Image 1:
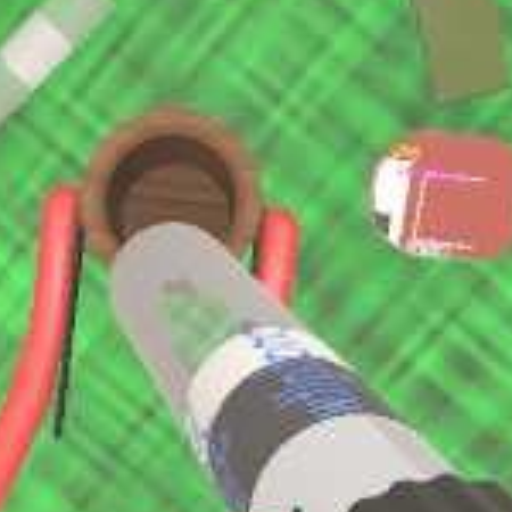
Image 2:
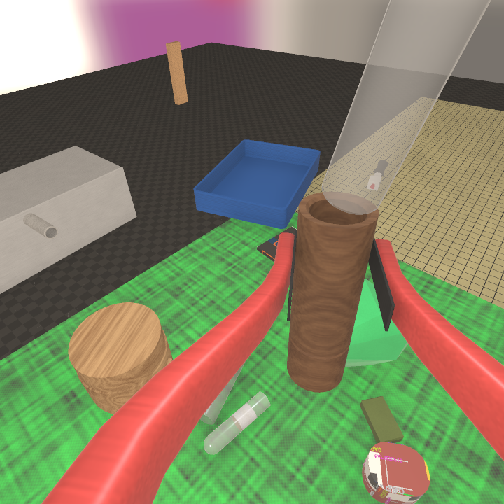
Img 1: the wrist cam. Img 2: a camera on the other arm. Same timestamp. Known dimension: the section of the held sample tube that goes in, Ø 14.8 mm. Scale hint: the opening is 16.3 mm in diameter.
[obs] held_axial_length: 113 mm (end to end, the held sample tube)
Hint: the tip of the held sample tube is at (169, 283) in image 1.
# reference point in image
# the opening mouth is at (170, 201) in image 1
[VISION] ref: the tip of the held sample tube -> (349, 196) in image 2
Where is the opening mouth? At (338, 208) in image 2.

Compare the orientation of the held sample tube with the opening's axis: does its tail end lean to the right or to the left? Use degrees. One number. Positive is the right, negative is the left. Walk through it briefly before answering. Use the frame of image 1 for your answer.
Tip at (169, 283)
50 mm back along its center line: (255, 392)
If it were straight, that would be at (160, 281)
The difference has a component of 96.7 px to the right
At about 11.15 px/mm, that's 96.7 / 11.15 = 8.7 mm
Its tail end leans asin(8.7 / 50) = 10° that way, so its tip points to the left
Answer: 10

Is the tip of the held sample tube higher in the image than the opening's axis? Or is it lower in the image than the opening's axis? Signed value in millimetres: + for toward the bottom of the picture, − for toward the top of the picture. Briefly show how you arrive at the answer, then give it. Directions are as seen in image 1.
Tip at (169, 283), opening at (170, 201)
Gap along the axis ≈ 8.4 mm
Pushed straight in, it lands at (170, 284)
Its miss has a component of 82.4 px toward the bottom of the picture
Scale that way ≈ 8.31 px/mm
Offset = 82.4 / 8.31 = 9.9 mm
Answer: 9.9

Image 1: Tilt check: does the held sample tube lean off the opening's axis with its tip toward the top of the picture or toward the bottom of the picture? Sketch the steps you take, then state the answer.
Tip at (169, 283)
50 mm back along its center line: (255, 392)
If it were straight, that would be at (160, 281)
The difference has a component of 111.5 px toward the bottom of the picture
At about 11.19 px/mm, that's 111.5 / 11.19 = 10.0 mm
Its tail end leans asin(10.0 / 50) = 12° that way, so its tip points toward the top of the picture
Answer: Up
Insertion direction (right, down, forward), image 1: [0.10, -0.16, 0.98]
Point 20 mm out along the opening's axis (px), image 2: (348, 137)
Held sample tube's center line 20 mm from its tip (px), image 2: (383, 120)
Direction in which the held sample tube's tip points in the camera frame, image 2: [-0.15, 0.68, 0.72]
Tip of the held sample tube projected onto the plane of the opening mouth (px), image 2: (344, 226)
